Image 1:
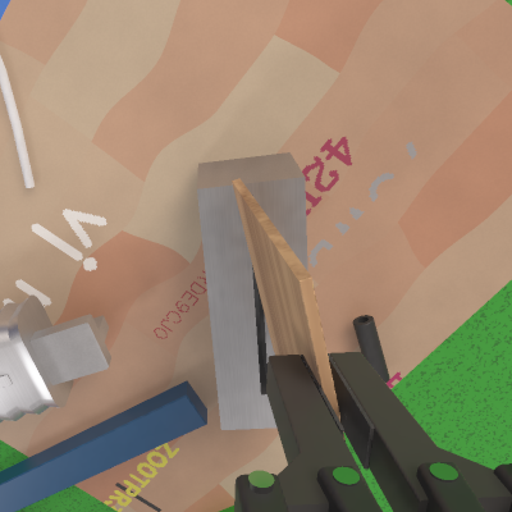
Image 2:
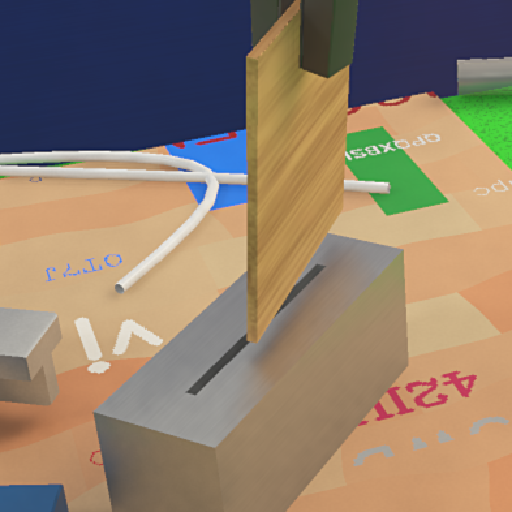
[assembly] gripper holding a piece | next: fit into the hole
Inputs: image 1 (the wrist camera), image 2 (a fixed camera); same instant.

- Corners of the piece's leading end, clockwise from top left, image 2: [333, 207], [342, 209], [257, 343], [247, 341]
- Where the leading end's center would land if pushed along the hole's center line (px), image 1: [256, 264]
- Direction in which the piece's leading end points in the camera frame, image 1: [0.00, -0.42, 0.91]
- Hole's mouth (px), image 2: [260, 325]
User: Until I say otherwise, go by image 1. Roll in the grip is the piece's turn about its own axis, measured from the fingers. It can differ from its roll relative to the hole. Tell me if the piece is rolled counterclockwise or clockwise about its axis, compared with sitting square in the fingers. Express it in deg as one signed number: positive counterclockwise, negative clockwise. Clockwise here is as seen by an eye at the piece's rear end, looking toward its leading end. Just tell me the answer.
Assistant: 15
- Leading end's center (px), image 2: [297, 271]
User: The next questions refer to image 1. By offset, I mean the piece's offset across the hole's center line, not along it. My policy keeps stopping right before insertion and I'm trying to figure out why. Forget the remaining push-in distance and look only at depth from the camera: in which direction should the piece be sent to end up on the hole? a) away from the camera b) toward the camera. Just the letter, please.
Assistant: a
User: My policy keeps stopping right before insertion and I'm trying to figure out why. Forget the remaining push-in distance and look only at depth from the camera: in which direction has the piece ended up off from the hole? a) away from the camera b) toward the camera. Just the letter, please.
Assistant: b
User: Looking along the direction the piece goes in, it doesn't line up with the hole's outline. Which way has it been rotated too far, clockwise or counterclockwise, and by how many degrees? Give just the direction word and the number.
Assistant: counterclockwise 9
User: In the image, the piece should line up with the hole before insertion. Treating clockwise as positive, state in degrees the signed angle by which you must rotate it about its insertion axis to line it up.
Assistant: +9°
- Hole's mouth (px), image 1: [260, 317]
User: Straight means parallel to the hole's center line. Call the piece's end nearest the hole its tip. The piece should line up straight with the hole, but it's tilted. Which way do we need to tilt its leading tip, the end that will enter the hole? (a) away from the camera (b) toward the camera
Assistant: a
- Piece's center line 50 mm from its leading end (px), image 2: [301, 113]
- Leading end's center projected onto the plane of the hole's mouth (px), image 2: [299, 287]
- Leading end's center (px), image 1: [257, 269]
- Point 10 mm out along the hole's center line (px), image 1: [262, 329]
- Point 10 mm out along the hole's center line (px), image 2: [256, 293]
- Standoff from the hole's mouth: 0.51 cm
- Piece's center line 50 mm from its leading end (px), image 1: [295, 339]
